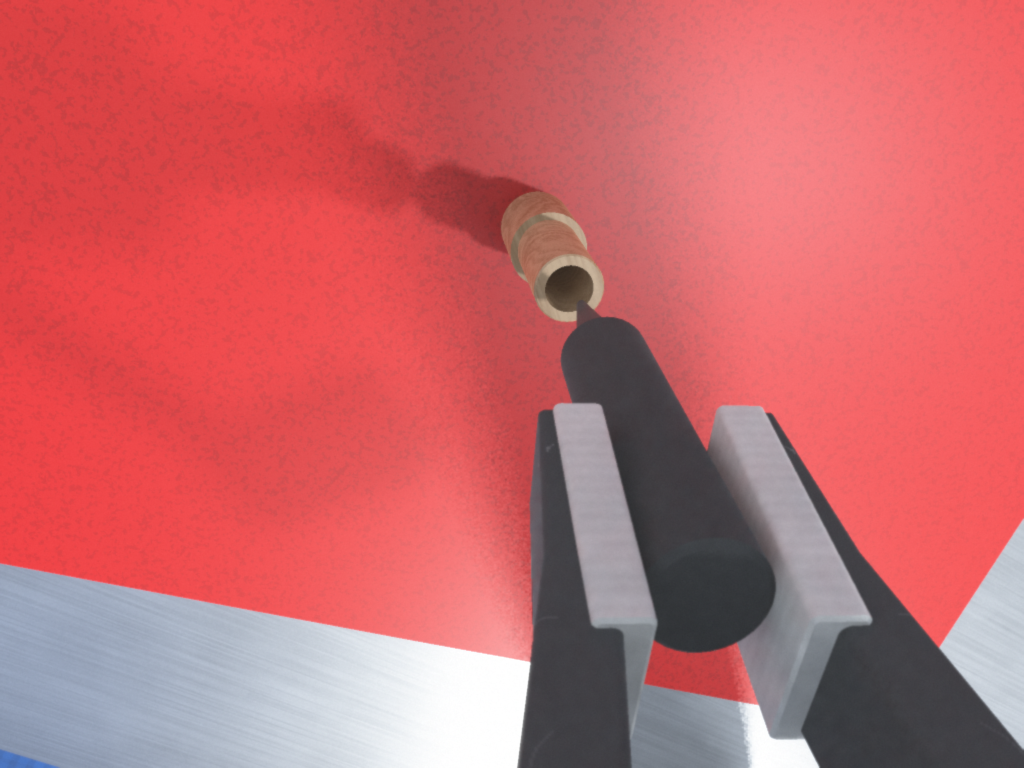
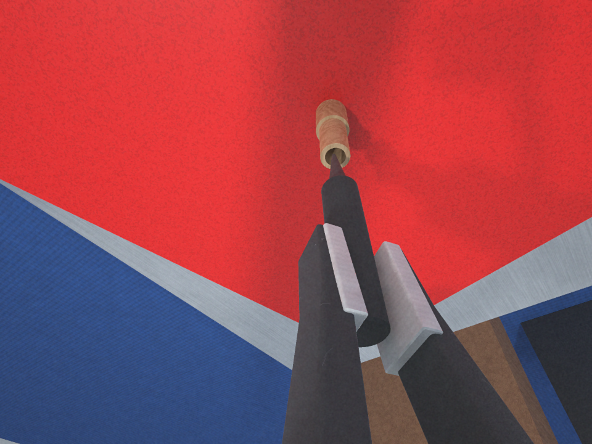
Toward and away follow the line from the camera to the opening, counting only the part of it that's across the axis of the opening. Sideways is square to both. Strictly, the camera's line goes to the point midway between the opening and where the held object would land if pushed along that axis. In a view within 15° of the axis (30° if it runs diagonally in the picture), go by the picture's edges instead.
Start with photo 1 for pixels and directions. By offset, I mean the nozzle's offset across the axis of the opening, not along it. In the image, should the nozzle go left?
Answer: Yes
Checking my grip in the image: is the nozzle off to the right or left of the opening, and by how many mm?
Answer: Right, 1 mm
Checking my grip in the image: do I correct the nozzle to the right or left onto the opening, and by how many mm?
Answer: Left, 1 mm
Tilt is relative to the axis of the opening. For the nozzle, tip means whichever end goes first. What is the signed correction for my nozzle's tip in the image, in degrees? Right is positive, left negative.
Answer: -2°
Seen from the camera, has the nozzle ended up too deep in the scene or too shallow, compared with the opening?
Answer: Too deep
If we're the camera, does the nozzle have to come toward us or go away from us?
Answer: toward us
